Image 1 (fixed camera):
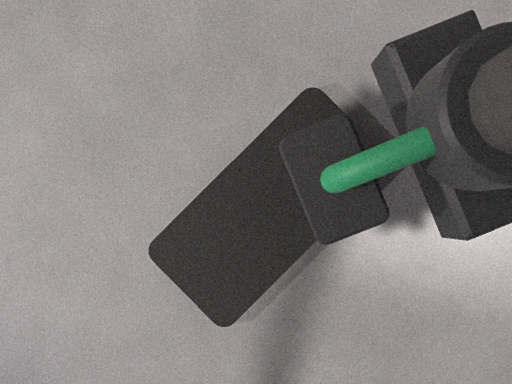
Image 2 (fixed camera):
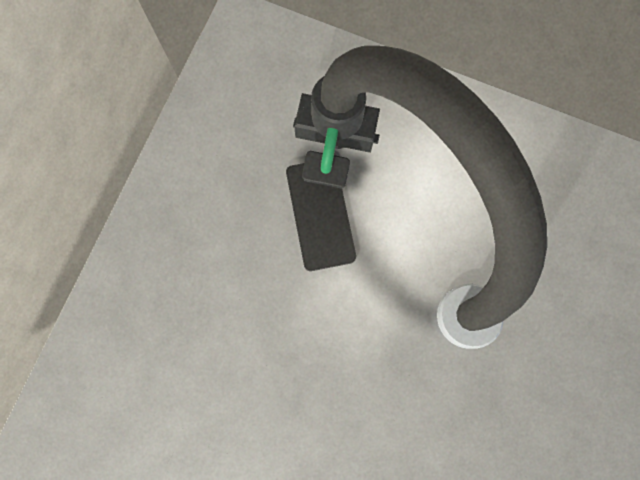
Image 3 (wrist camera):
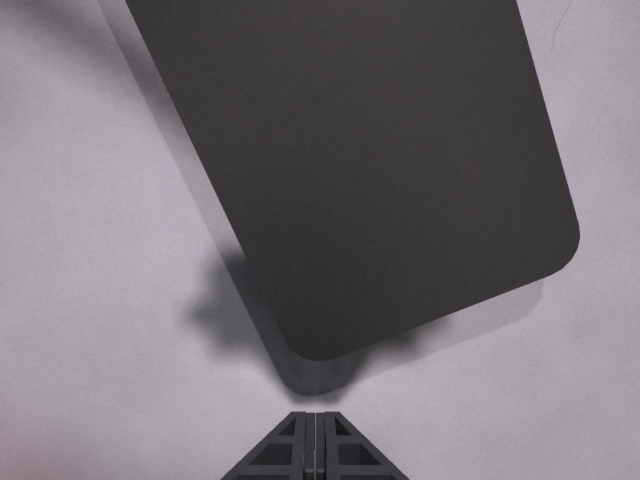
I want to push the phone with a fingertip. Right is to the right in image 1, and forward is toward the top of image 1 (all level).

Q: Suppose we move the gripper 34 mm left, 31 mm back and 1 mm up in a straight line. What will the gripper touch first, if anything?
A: The phone
